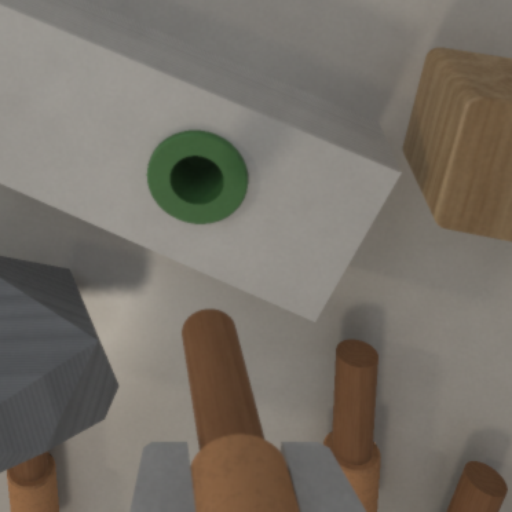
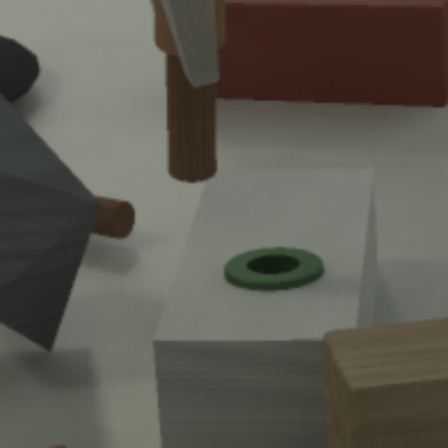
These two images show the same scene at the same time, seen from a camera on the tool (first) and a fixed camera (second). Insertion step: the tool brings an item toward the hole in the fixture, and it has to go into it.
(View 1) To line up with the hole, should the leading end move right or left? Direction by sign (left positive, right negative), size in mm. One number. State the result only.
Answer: 5
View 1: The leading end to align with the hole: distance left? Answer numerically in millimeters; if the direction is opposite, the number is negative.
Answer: 5
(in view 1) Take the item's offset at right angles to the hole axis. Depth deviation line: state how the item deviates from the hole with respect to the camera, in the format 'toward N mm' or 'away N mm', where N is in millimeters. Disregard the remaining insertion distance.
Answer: away 15 mm
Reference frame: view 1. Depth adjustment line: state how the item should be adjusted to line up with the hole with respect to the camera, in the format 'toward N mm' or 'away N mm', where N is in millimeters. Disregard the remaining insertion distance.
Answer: toward 15 mm
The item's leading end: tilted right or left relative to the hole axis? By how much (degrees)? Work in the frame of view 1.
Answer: Left, 11 degrees
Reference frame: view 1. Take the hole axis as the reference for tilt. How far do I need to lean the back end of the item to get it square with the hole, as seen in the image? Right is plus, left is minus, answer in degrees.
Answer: -11°
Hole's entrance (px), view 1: (196, 180)
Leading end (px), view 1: (208, 332)
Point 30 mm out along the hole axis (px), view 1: (183, 277)
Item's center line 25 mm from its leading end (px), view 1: (236, 465)
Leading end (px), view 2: (192, 170)
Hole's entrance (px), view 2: (273, 264)
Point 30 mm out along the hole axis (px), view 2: (264, 112)
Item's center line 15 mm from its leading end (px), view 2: (191, 97)
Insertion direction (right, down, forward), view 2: [0.09, 0.95, 0.31]
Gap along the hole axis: 22 mm
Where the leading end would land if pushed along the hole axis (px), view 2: (200, 283)
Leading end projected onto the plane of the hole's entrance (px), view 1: (214, 253)
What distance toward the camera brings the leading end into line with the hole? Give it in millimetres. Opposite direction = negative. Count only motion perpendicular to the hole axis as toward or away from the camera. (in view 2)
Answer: -7
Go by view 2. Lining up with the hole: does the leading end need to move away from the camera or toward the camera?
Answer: Away
